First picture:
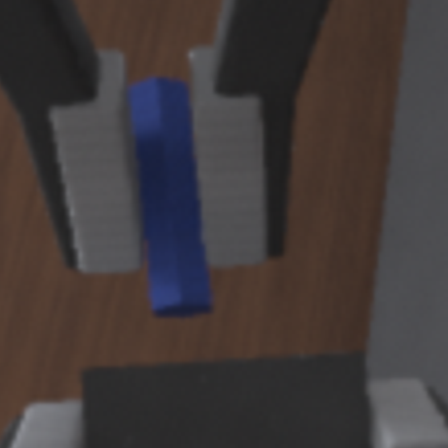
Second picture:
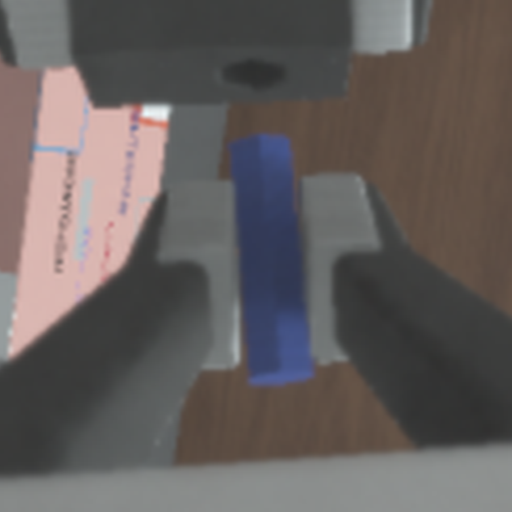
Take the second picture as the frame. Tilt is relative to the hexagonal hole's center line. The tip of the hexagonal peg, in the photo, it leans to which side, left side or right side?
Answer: left
